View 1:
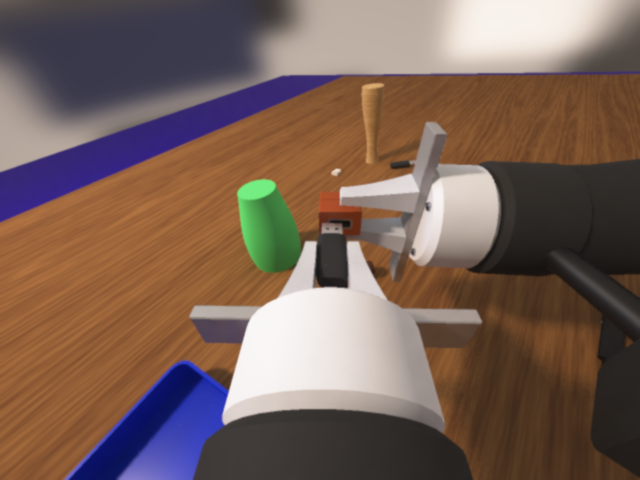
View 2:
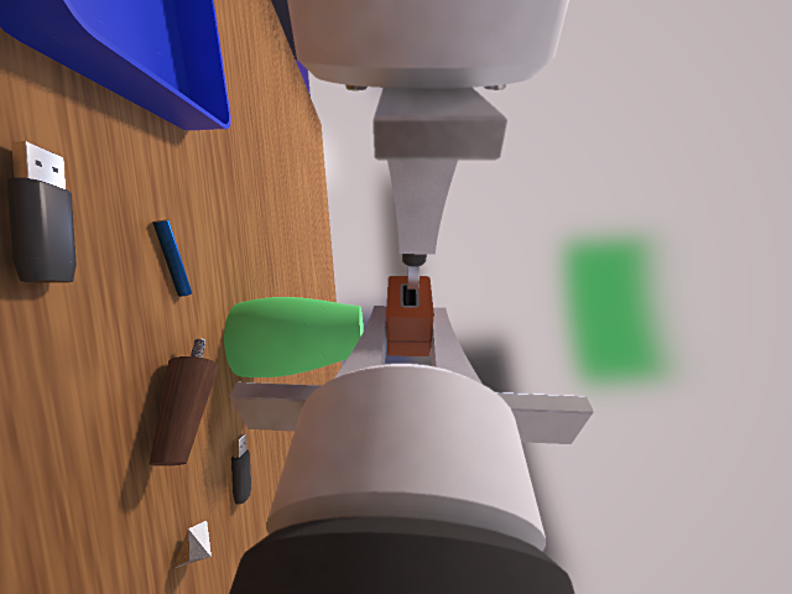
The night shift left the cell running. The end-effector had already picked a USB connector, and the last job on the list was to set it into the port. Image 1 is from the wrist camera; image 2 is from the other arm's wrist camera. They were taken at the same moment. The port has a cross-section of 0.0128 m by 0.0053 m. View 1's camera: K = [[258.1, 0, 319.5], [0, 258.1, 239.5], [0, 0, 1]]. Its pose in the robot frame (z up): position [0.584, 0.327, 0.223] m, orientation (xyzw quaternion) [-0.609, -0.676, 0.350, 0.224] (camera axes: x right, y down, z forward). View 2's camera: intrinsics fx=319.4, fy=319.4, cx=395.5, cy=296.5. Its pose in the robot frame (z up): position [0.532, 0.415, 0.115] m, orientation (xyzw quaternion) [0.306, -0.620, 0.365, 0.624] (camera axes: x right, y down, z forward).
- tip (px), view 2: [413, 280]
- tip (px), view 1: [331, 225]
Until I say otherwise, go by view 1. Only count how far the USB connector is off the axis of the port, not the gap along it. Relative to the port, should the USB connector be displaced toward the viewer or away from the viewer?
Away from the viewer
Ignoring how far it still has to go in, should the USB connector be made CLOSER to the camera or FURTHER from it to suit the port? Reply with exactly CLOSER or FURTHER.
FURTHER
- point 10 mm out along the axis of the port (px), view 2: [410, 275]
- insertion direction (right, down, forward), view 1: [0.04, -0.65, 0.76]
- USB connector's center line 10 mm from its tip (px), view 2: [413, 259]
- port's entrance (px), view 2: [409, 295]
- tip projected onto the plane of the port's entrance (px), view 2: [412, 287]
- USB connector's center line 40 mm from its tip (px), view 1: [331, 276]
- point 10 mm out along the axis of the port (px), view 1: [340, 234]
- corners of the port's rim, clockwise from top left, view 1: [329, 220], [350, 220], [350, 227], [329, 227]
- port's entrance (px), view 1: [339, 224]
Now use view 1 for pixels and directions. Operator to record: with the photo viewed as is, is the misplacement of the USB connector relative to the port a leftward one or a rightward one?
Leftward
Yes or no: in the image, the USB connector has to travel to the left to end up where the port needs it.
No
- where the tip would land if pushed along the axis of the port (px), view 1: [331, 222]
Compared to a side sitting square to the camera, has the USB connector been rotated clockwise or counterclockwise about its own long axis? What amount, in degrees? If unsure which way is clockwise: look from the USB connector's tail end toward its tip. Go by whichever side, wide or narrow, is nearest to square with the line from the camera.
clockwise, 2°
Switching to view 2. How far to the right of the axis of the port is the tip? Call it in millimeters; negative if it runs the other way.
1
